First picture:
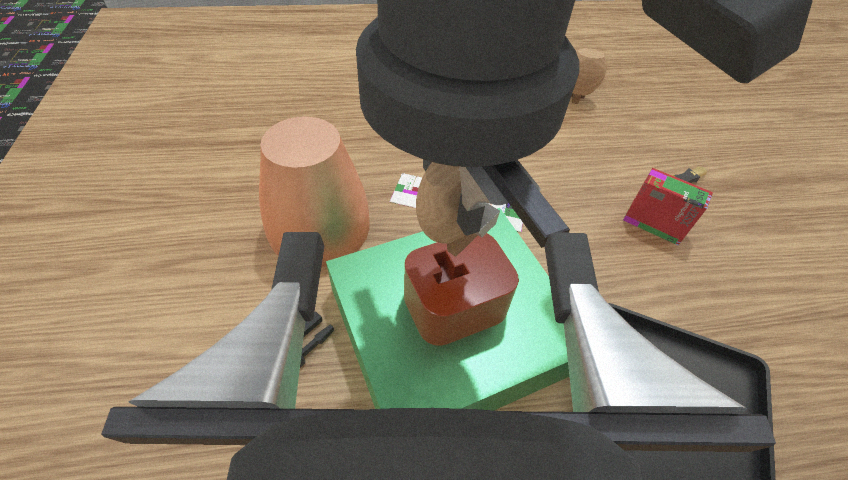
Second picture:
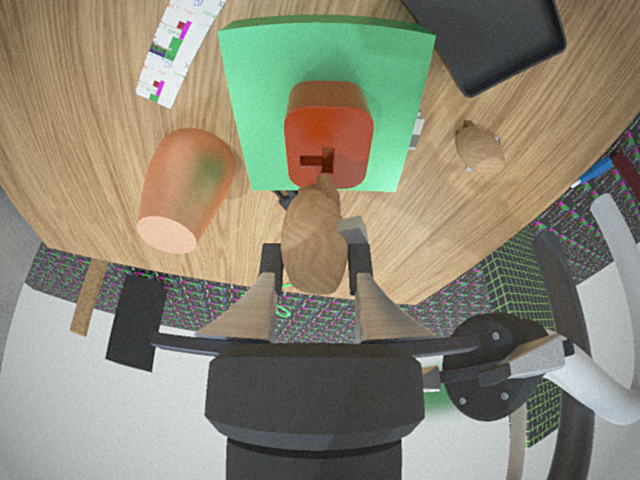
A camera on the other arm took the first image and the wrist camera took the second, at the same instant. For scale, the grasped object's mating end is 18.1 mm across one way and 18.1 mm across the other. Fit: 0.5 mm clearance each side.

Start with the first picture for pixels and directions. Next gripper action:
Tilt the grasped object's rear end 6.7° to the right and 2.9° away from the viewer, pivoting on its tip. Turn it 23.4° clockwise, as seen from its rear end. Shift the grasped object 2.0 mm to the left and 1.2 mm toward the viewer. Then slide it straight in.
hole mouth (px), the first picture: [446, 265]
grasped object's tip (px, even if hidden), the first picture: [454, 238]
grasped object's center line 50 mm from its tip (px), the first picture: [450, 170]
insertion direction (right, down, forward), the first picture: [-0.04, 0.62, 0.78]
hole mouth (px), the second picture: [317, 161]
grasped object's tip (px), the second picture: [317, 187]
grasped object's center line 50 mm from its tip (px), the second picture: [314, 282]
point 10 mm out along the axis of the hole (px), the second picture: [317, 172]
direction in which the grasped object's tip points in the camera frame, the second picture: [0.03, -0.90, 0.42]
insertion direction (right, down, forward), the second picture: [0.01, -0.84, 0.54]
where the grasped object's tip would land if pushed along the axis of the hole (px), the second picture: [317, 158]
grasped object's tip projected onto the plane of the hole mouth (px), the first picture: [450, 263]

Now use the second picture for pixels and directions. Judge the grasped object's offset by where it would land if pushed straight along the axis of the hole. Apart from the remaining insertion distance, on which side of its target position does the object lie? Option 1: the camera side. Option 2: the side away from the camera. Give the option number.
1

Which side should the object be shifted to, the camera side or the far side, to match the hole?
The far side, 2.3 mm.
